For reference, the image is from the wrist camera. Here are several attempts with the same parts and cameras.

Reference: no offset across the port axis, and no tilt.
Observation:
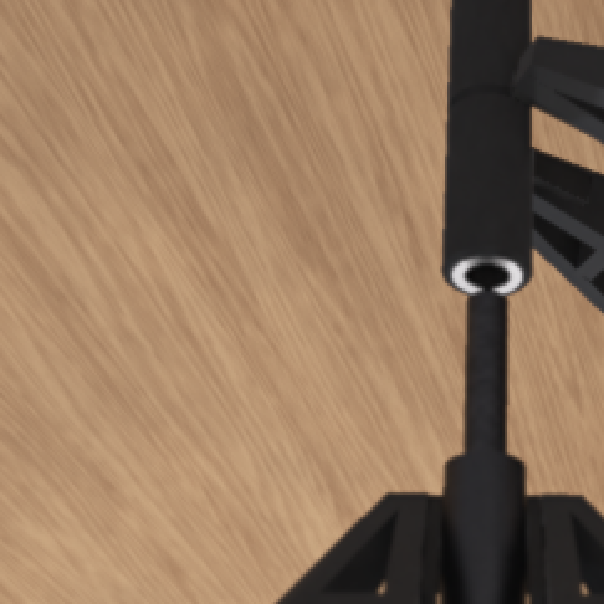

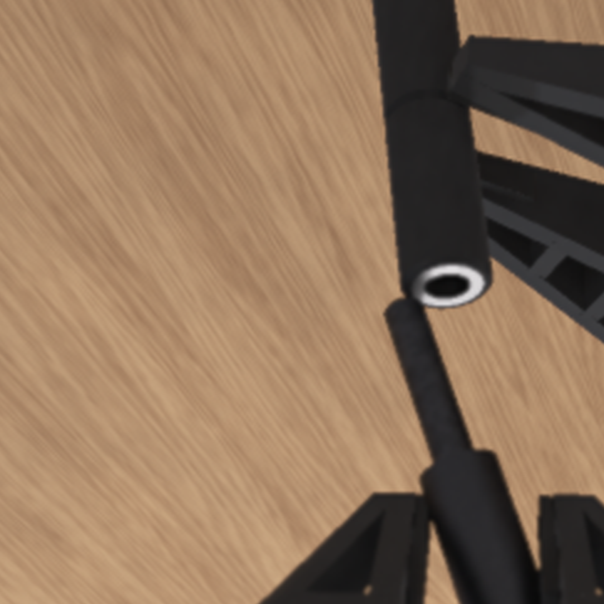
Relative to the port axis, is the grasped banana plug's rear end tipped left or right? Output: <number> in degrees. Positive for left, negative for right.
-11

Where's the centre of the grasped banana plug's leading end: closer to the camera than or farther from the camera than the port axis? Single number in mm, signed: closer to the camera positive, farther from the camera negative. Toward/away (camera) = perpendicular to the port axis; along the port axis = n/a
-2

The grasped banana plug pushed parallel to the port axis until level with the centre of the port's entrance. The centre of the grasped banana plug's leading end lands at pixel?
[401, 301]

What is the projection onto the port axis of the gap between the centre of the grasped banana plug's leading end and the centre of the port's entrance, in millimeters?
0 mm

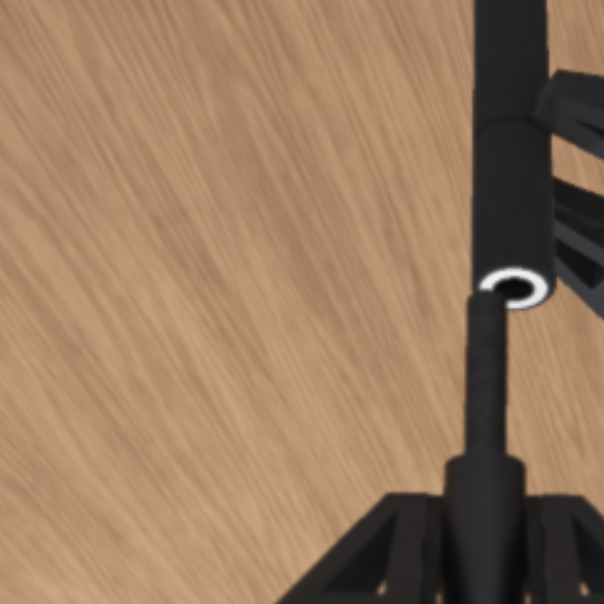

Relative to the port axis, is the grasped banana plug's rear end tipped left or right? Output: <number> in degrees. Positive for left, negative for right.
+1

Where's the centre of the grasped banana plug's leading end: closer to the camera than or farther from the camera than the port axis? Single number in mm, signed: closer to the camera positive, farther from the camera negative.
+7

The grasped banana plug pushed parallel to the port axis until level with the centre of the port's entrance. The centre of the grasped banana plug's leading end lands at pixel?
[487, 249]

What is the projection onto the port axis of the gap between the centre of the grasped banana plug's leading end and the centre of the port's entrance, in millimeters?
6 mm

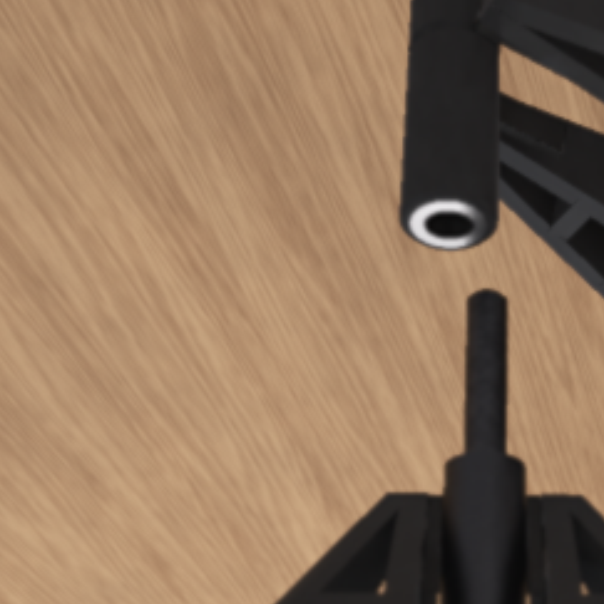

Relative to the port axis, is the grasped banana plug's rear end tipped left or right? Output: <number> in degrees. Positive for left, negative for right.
0

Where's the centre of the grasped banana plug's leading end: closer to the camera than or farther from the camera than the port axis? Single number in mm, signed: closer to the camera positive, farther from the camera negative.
-9

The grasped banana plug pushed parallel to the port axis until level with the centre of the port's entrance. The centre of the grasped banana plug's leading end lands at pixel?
[487, 282]

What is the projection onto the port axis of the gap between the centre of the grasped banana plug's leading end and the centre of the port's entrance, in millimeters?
2 mm

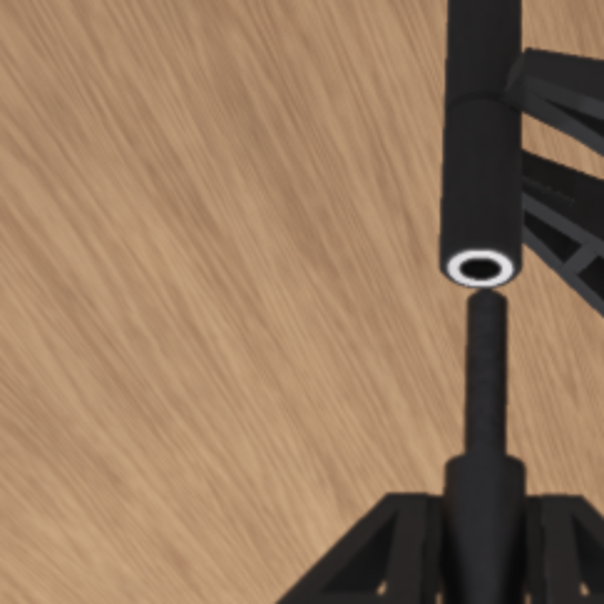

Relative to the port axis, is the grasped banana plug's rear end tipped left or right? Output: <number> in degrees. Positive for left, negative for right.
0

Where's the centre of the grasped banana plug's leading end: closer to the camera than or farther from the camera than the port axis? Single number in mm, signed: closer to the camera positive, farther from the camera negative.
+8

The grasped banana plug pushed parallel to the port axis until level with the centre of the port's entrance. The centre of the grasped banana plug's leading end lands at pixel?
[488, 225]

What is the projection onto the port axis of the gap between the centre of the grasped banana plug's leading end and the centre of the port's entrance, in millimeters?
8 mm

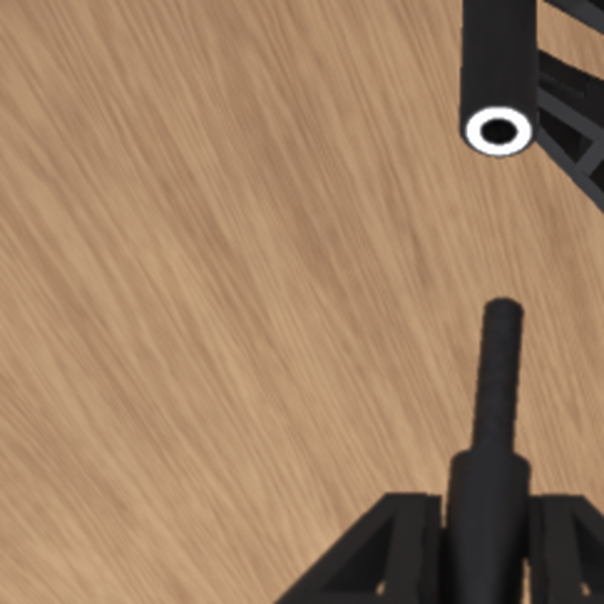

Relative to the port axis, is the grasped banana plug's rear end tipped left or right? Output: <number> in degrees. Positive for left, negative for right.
+4

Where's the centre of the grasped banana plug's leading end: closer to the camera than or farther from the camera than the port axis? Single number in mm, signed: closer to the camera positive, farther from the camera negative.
+2

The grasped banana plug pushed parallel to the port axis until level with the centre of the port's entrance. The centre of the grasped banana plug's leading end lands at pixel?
[504, 116]

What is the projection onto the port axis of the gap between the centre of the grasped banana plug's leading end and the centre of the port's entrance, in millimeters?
25 mm

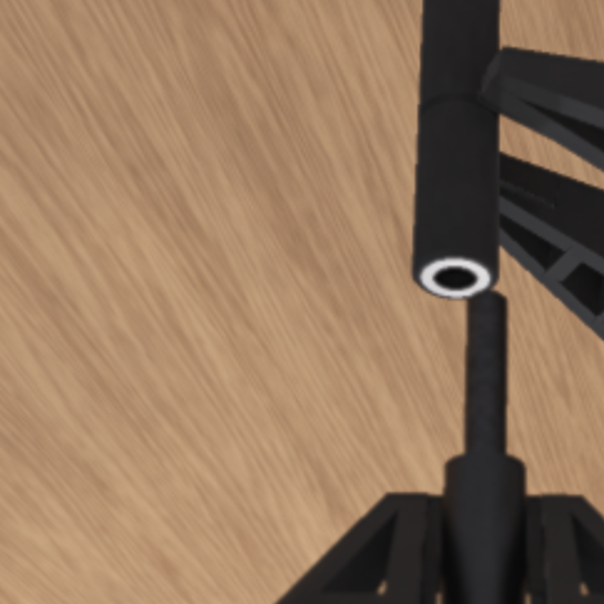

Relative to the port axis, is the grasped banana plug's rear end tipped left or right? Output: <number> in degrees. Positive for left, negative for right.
0

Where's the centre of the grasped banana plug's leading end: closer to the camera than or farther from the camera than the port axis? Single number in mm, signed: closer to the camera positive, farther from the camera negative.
+4

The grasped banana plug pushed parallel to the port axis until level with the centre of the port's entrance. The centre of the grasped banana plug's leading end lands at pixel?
[487, 258]

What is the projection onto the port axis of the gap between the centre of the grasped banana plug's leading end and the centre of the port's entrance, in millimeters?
4 mm

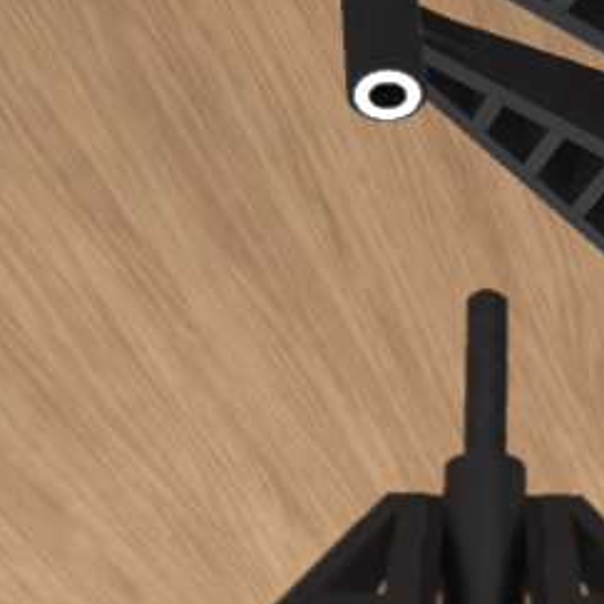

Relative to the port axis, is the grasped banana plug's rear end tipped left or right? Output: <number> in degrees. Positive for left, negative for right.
+7

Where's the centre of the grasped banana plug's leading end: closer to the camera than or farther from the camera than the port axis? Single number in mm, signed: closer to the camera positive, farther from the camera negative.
+2

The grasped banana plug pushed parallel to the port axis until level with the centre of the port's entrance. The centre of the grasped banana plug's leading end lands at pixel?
[459, 76]

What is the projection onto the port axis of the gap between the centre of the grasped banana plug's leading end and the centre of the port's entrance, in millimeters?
29 mm
